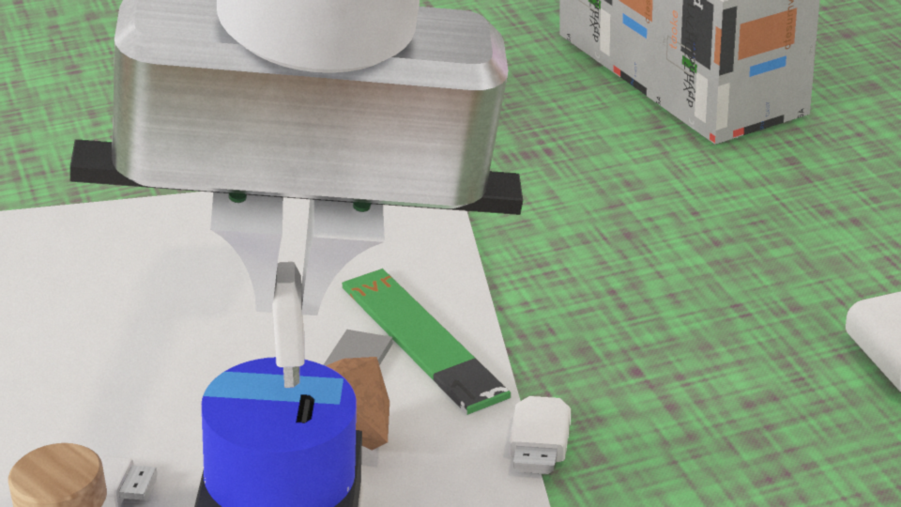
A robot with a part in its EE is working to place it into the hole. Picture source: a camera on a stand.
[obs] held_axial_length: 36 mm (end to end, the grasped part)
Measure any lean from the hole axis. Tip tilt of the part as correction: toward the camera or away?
As correction, the tip should be tilted 3° away from the camera.
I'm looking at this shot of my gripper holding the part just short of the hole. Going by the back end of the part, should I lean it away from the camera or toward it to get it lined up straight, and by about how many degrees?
Toward the camera, 3°
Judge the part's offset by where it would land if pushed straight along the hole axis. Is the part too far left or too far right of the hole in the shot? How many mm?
Left, 4 mm
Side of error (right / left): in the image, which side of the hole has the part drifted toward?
Left
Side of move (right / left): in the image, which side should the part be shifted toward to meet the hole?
Right
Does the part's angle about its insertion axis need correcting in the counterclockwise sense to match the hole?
No.
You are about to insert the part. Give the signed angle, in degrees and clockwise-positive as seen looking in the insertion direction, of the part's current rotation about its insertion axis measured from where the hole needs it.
-6°
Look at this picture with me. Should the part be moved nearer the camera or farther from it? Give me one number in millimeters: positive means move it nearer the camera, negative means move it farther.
+2 mm
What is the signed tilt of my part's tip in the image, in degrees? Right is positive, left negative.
3°
